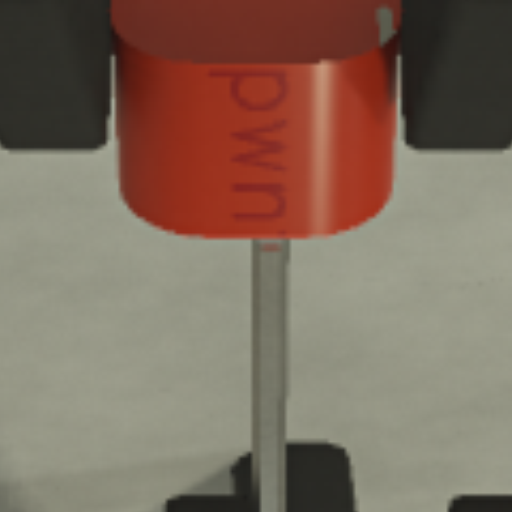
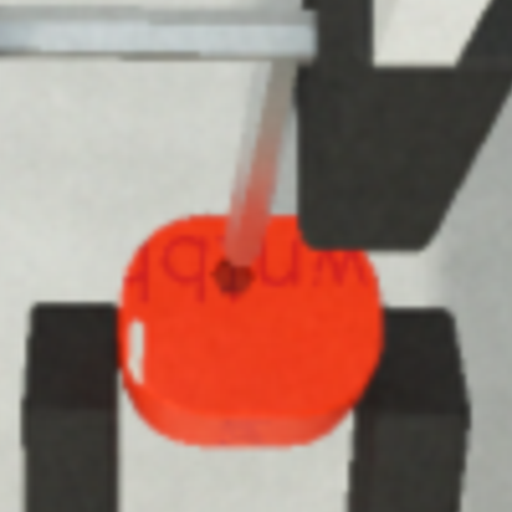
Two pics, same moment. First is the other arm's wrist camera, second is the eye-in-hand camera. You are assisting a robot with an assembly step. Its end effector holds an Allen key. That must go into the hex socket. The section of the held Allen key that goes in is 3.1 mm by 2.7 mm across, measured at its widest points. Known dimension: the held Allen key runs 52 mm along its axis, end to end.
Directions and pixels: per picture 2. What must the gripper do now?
It's lined up and straight, so slide it straight in.
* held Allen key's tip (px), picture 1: (270, 237)
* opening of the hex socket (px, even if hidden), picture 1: (274, 149)
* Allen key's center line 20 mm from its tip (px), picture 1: (269, 412)
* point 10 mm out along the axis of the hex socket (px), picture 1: (273, 246)
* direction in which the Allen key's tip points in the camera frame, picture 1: [0.00, -0.84, -0.54]
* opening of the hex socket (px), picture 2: (233, 275)
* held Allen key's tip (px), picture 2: (241, 249)
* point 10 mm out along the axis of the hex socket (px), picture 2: (239, 246)
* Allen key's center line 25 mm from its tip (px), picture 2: (260, 159)
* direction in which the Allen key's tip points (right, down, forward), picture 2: [-0.01, 0.31, 0.95]
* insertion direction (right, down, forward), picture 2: [-0.01, 0.31, 0.95]
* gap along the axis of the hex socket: 9.0 mm
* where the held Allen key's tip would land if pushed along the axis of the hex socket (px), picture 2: (236, 275)
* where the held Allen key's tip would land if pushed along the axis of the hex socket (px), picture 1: (271, 149)

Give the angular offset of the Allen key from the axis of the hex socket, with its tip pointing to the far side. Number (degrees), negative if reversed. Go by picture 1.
0
